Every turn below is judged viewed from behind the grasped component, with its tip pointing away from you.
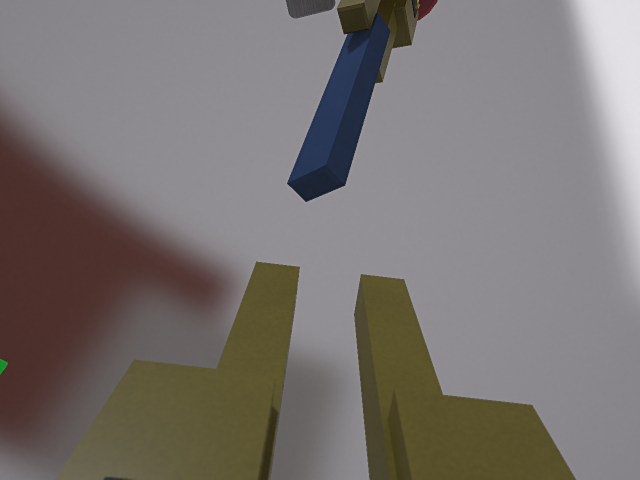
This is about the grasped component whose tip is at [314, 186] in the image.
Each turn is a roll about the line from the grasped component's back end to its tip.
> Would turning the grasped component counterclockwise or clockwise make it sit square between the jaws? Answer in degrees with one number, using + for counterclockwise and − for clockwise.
22

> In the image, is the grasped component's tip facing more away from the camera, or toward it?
Toward
